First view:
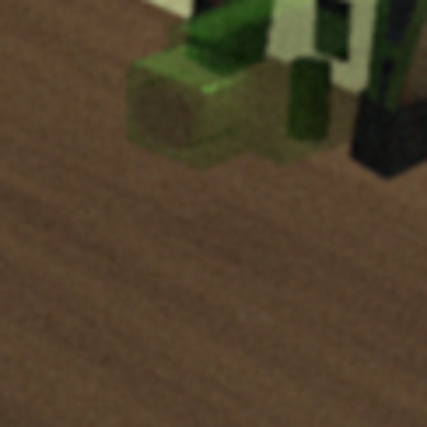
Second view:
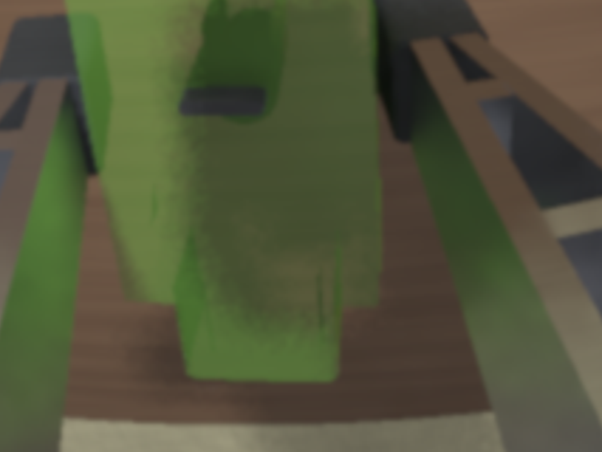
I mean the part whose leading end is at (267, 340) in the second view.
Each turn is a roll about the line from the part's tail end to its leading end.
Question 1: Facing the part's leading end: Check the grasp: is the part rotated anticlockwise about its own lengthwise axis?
yes
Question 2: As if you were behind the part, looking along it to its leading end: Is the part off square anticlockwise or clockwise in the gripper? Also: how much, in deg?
clockwise, 10.3 degrees
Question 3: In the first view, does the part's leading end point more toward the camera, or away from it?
toward
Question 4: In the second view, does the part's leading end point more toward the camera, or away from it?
away
